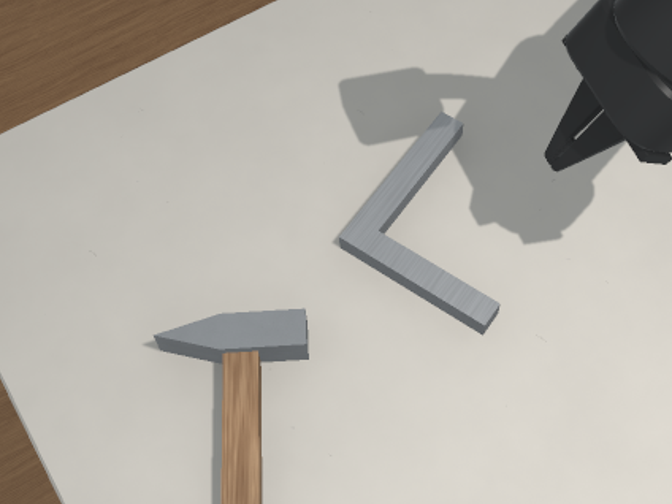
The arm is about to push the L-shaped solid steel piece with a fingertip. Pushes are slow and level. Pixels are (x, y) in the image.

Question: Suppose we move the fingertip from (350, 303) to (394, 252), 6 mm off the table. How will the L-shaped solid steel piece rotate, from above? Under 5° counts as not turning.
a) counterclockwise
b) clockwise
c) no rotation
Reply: c
